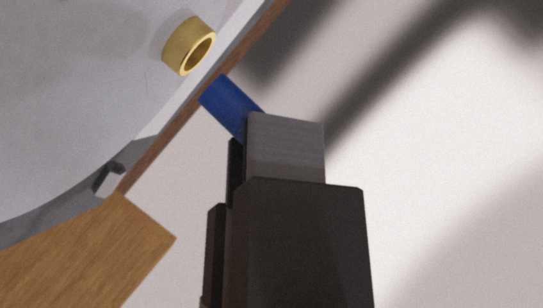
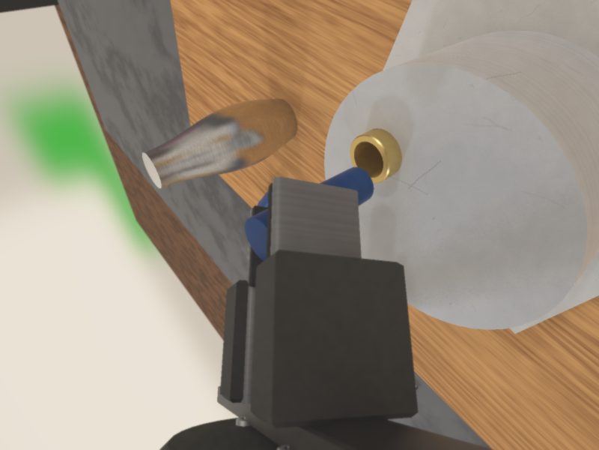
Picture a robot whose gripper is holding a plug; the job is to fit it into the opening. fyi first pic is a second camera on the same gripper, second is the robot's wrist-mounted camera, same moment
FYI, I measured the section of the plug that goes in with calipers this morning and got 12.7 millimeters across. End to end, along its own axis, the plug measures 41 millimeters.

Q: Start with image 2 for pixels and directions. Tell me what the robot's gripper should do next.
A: Tilt the plug's back end 5° farther from the camera, pivoting on its tip. Move the plug 5.6 mm up in the image and 1.2 mm farther from the camera. Then guide it straight in.
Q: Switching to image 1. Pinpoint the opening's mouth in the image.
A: [198, 54]
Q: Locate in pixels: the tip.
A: [210, 87]
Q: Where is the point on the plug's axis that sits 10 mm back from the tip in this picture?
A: [234, 110]
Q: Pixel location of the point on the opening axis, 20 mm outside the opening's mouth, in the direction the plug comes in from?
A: [247, 97]
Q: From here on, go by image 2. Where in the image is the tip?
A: [358, 184]
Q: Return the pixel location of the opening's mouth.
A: [368, 160]
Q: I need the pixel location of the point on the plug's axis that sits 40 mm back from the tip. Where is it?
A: [264, 238]
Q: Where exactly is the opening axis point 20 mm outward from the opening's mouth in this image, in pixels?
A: [325, 182]
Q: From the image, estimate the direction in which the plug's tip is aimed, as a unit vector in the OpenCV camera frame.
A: [0.71, -0.42, 0.56]
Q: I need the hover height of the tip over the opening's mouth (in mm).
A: 9.7 mm
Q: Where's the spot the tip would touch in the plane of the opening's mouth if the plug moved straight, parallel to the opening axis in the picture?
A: [378, 173]
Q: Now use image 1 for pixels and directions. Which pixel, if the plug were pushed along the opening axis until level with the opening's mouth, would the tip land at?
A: [185, 66]
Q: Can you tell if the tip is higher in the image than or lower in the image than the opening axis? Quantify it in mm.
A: lower, 5.1 mm
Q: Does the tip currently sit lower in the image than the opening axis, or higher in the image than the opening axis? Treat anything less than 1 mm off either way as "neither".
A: lower
